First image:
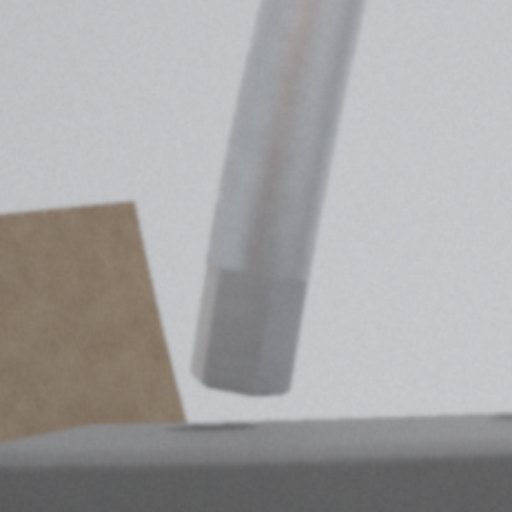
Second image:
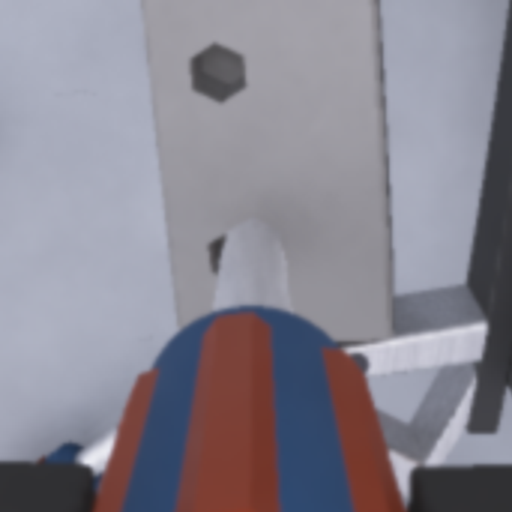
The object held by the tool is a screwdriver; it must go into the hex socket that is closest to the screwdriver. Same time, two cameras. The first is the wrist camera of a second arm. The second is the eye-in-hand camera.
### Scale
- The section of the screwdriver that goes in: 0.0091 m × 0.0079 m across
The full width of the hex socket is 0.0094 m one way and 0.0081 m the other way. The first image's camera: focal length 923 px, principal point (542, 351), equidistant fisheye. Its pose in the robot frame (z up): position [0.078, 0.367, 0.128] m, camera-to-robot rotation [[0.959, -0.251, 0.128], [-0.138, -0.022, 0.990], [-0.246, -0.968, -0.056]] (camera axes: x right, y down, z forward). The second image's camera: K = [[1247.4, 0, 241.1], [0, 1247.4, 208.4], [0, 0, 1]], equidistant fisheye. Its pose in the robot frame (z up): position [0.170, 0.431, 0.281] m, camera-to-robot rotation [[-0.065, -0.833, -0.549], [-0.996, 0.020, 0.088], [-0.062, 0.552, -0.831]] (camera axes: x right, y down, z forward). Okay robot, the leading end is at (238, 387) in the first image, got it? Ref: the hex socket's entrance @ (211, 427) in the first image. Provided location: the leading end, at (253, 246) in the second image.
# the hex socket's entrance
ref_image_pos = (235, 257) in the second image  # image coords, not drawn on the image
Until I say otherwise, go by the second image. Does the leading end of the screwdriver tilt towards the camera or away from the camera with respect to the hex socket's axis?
away
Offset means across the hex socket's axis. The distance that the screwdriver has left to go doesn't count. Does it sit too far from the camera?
No.
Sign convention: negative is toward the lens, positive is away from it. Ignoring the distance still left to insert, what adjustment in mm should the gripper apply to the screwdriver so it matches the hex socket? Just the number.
4.2
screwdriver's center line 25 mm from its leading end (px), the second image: (252, 280)
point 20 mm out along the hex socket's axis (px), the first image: (207, 206)
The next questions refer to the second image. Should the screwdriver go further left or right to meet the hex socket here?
left
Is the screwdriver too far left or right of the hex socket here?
right
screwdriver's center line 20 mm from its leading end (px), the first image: (279, 155)
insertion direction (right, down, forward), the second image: [0.11, -0.35, 0.93]
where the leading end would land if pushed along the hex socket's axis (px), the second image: (255, 237)
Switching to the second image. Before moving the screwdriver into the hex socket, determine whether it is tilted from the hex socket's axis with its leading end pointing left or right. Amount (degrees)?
2.5° left
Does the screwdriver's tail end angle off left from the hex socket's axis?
no
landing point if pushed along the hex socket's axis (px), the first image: (240, 429)
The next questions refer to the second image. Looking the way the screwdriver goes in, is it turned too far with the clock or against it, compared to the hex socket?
With it
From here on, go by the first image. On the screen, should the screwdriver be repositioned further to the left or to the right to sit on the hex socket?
It should be repositioned further to the left.
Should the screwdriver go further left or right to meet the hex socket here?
left
